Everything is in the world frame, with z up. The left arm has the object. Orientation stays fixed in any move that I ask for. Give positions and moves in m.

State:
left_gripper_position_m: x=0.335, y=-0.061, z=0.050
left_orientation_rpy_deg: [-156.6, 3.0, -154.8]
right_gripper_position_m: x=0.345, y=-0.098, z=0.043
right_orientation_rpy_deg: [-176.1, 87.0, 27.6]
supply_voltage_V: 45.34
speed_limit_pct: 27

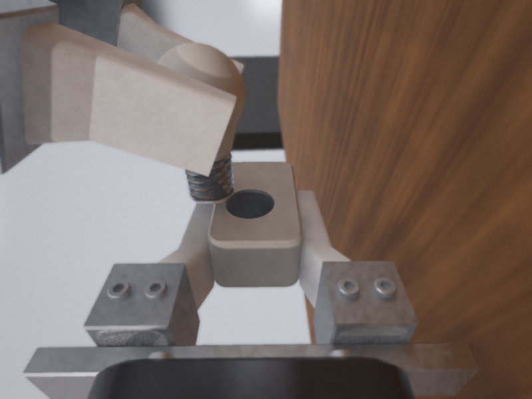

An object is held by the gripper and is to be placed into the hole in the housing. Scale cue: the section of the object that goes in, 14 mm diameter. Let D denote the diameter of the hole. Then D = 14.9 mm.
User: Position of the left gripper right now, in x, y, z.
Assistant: x=0.335, y=-0.061, z=0.050
